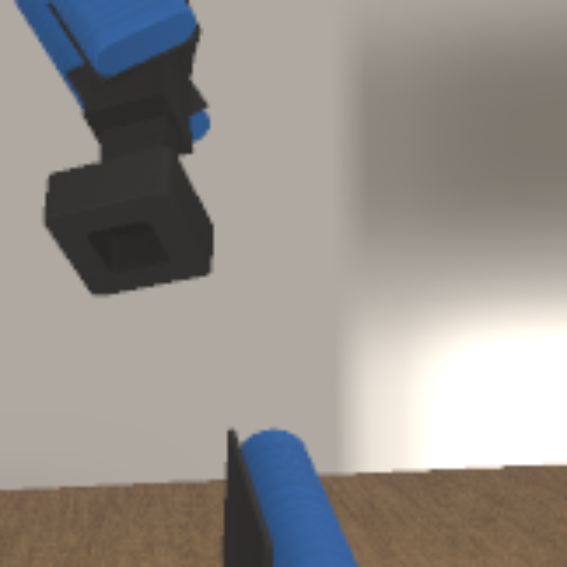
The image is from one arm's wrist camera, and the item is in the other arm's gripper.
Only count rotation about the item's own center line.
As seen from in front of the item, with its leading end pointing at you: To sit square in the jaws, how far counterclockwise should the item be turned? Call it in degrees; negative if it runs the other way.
-13.1

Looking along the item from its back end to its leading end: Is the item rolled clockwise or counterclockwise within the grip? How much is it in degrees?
clockwise, 13.1°

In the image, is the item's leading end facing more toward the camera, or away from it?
toward
